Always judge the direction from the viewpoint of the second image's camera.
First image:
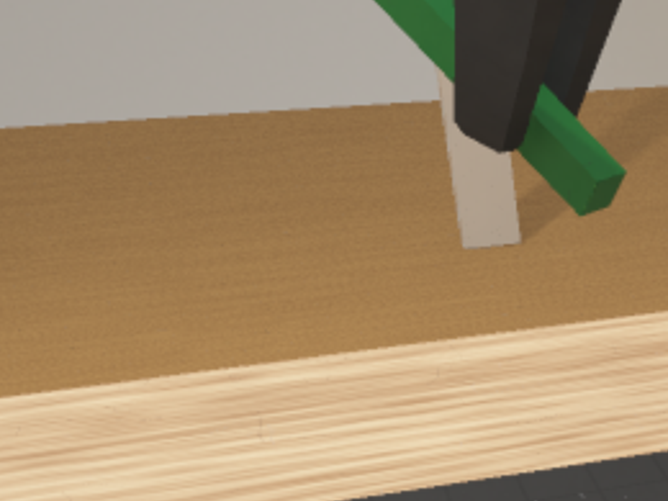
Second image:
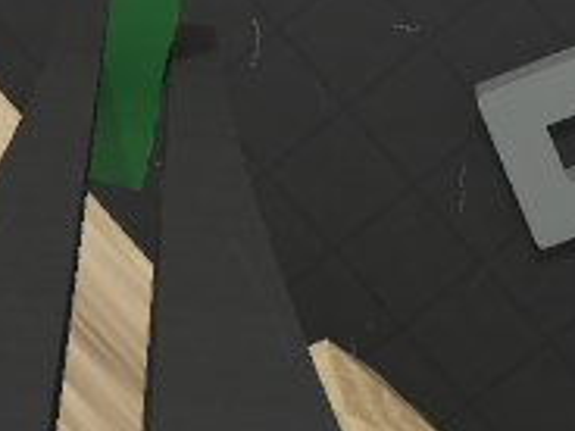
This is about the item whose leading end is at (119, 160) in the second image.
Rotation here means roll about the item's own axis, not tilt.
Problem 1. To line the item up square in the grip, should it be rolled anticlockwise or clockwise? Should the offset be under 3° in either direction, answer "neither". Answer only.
anticlockwise
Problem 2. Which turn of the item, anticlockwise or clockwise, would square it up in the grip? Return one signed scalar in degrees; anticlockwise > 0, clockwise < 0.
9
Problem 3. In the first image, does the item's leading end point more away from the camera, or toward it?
toward
